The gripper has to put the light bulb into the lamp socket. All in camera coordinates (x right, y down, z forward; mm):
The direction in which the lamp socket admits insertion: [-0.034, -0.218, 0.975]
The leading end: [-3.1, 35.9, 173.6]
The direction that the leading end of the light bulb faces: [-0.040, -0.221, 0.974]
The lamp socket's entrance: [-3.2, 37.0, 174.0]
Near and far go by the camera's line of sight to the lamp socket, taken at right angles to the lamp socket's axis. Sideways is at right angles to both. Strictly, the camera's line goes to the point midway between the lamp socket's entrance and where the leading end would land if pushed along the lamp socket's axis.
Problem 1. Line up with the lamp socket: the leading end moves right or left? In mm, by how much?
0 mm
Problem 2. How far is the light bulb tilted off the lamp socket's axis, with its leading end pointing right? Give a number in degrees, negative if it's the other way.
0
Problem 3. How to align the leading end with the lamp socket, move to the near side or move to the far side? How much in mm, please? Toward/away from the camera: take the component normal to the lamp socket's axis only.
Far side, 1 mm
